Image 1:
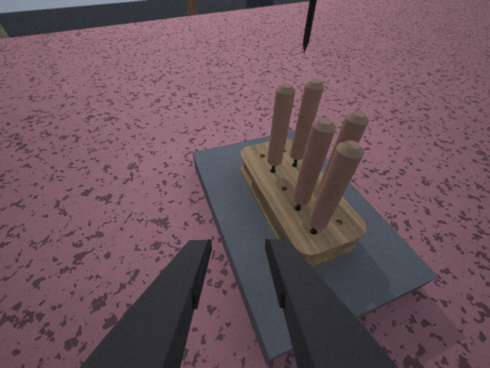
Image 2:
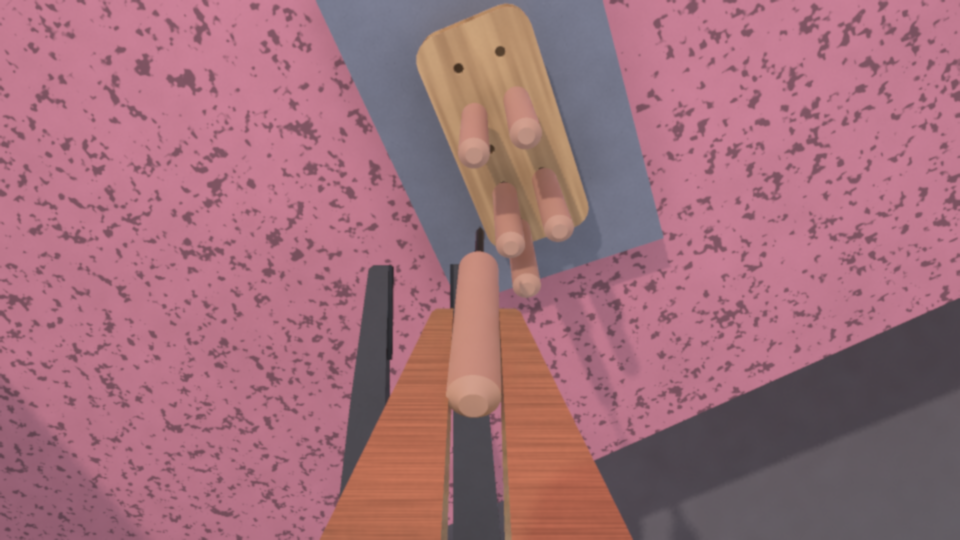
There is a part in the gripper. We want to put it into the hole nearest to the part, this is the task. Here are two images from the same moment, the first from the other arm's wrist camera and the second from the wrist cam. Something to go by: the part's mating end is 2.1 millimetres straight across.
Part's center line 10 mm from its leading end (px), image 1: (310, 16)
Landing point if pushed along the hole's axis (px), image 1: (277, 187)
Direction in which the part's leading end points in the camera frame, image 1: [0.00, 0.67, 0.74]
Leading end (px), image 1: (304, 52)
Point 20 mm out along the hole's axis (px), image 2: (490, 167)
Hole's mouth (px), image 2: (489, 149)
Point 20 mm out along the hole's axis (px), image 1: (290, 160)
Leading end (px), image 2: (480, 227)

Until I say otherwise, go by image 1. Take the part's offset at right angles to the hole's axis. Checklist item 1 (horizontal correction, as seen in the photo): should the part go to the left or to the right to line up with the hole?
Right
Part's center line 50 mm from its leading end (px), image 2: (475, 348)
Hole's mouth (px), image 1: (284, 188)
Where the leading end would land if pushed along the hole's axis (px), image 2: (479, 147)
